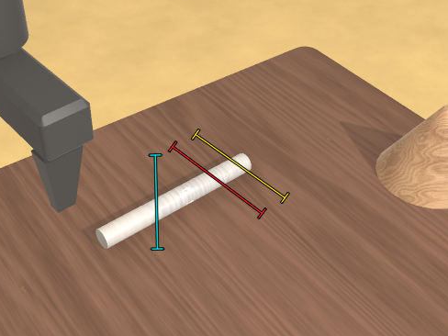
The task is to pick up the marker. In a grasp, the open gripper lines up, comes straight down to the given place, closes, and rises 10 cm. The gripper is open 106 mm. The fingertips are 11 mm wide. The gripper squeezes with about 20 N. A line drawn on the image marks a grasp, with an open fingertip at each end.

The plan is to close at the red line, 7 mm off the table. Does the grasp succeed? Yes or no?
Yes
